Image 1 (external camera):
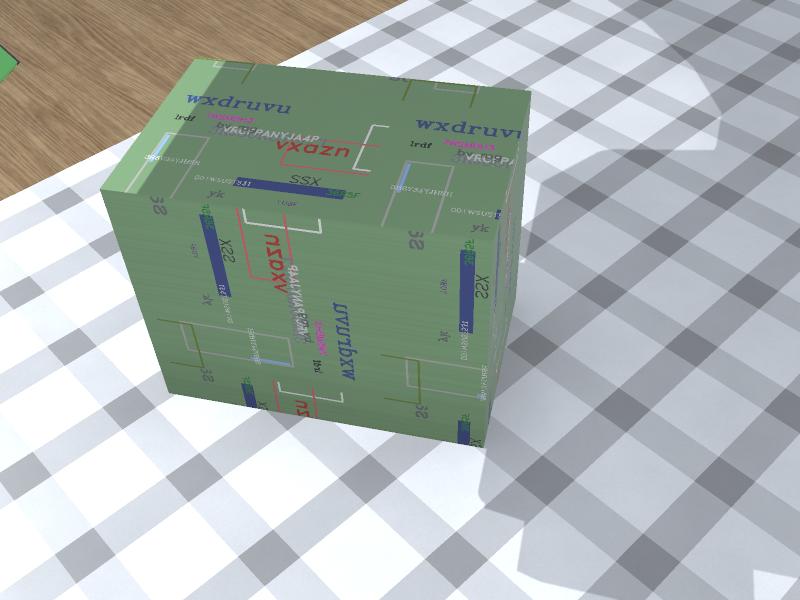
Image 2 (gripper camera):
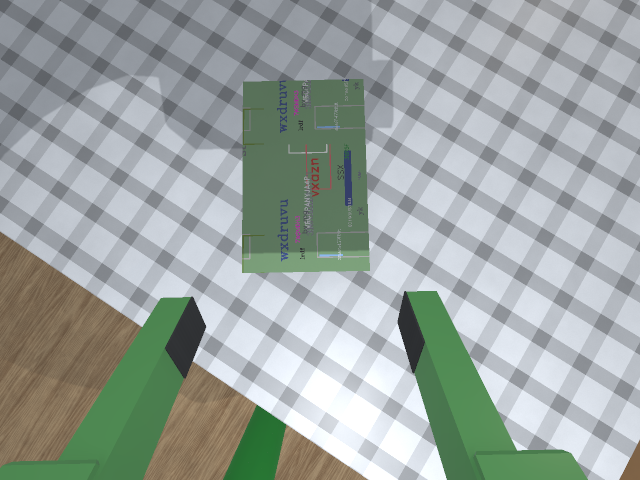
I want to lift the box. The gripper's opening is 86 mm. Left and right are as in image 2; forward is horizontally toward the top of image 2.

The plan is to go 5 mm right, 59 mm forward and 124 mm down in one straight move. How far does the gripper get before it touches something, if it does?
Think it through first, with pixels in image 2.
Path of the gripper's tip: (300, 309) to (317, 218)
Height above the table: 134 mm to 10 mm
After 121 mm, the body of the gripper hits the box at (364, 270).
Answer: About 121 mm
